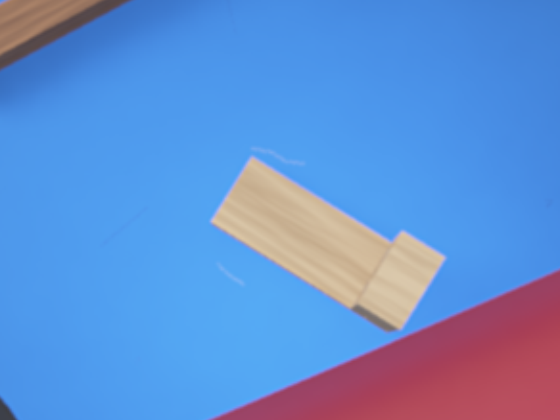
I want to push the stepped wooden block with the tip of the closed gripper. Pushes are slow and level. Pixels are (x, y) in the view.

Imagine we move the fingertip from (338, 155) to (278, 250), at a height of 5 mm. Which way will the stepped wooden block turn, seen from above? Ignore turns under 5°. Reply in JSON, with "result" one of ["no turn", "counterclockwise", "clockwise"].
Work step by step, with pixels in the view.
In the view, it goes mostly down.
The center of mass is at (351, 261).
The push's line passes left of the center of mass.
Pushing down, left of the center of mass, turns it counterclockwise.
Answer: {"result": "counterclockwise"}
